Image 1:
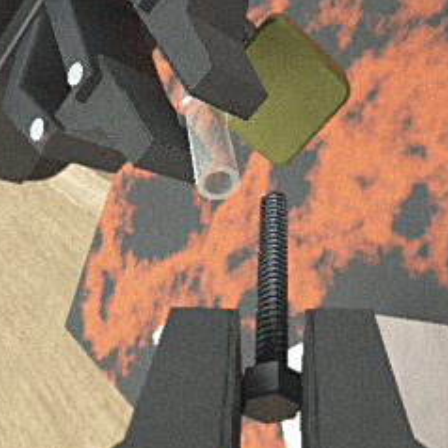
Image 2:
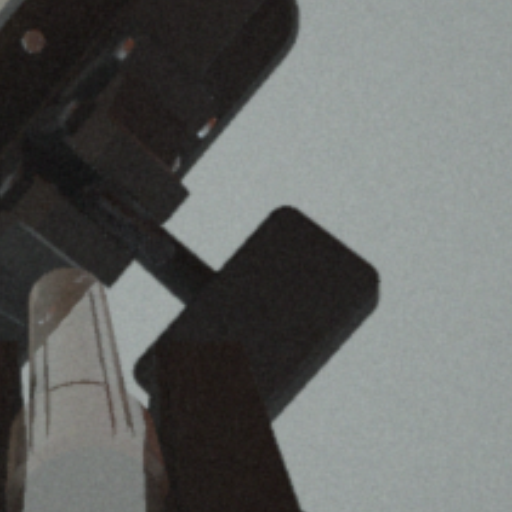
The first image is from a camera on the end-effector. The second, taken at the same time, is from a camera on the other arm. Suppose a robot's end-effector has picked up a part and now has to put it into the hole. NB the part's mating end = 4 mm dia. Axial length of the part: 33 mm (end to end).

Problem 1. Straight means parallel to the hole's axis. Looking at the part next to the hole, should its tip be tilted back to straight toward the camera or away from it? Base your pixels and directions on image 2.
Its tip should be tilted back away from the camera.
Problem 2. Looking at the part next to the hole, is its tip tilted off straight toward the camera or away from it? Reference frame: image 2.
Its tip is tilted off toward the camera.
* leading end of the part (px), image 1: [273, 199]
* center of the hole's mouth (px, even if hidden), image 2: [68, 302]
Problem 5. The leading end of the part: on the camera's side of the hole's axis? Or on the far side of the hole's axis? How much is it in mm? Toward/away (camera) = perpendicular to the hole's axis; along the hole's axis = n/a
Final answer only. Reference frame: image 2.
5.5 mm to the far side
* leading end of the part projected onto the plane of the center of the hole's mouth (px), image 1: [252, 128]
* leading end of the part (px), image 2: [159, 250]
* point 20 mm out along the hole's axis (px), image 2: [60, 229]
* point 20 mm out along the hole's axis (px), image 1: [234, 263]
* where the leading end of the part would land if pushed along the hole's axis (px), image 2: [187, 321]
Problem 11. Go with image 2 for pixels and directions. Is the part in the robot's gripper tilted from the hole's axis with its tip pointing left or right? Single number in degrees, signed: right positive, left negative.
+10
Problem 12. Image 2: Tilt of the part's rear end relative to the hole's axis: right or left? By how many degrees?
10 deg left
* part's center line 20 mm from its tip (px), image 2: [119, 216]
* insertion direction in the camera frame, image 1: [-0.22, -0.68, 0.70]
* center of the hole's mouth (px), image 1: [218, 182]
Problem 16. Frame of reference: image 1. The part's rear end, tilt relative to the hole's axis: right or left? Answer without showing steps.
left
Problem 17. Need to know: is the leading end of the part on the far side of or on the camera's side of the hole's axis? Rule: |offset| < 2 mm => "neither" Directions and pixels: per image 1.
camera's side
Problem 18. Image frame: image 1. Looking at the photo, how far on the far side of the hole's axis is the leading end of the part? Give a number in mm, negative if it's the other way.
-9.8
